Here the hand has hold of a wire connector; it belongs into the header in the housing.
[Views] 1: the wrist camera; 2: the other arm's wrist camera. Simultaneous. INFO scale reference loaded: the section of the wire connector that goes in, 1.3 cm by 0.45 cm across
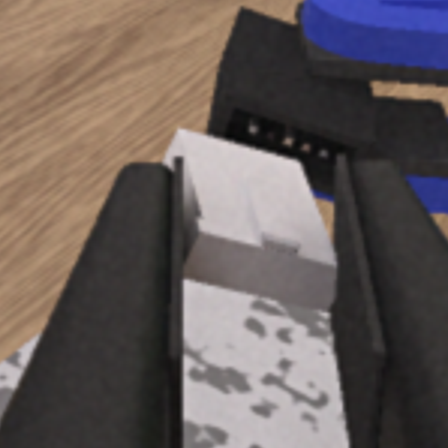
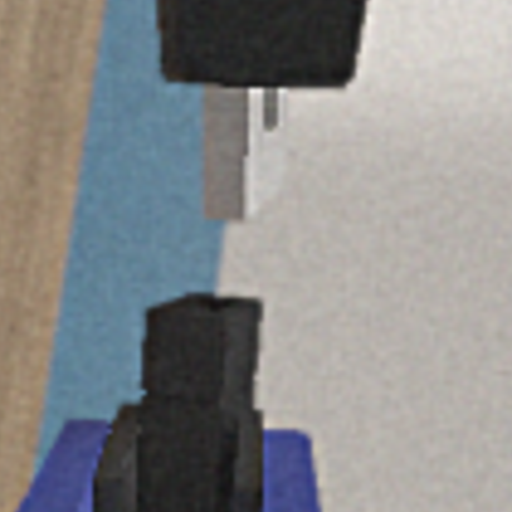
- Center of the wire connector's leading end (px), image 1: (230, 162)
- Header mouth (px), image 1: (287, 148)
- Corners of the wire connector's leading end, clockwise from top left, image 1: (178, 126), (298, 160), (279, 196), (160, 164)
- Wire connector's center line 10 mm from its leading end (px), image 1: (249, 222)
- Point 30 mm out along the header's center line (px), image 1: (276, 317)
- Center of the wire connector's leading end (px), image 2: (244, 203)
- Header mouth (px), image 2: (207, 301)
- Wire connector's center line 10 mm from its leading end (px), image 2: (246, 104)
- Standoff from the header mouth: 10 mm
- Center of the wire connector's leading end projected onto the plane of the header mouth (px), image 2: (237, 297)
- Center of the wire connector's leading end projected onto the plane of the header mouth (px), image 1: (236, 117)
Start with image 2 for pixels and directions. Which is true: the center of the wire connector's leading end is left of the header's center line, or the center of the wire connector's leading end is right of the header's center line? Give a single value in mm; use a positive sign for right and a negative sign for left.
3
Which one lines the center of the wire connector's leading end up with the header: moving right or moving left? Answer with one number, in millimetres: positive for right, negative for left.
-3
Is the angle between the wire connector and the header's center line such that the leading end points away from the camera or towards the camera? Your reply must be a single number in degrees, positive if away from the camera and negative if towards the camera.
14
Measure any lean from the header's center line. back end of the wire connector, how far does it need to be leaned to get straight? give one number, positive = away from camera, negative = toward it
+14°
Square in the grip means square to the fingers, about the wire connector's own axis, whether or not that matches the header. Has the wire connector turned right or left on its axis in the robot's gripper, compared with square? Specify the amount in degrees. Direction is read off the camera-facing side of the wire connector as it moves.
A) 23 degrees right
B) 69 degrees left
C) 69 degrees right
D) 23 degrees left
D
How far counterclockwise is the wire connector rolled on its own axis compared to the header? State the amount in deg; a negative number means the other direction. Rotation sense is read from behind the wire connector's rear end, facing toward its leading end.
-5
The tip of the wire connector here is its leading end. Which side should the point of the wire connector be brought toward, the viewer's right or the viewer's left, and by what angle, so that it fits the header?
The viewer's left, 3°
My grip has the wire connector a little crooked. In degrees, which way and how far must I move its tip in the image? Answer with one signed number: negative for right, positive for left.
3°
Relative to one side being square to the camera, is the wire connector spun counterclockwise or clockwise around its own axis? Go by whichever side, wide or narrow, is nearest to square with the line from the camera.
Clockwise
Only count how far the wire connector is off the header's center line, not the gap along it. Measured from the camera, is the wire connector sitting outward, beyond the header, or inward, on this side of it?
Outward
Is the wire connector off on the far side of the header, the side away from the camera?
Yes
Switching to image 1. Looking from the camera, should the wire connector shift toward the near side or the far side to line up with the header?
Far side
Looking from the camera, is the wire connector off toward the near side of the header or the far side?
Near side
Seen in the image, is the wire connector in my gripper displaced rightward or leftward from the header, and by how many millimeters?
Leftward, 6 mm
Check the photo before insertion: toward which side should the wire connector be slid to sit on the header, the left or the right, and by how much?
The right, 6 mm
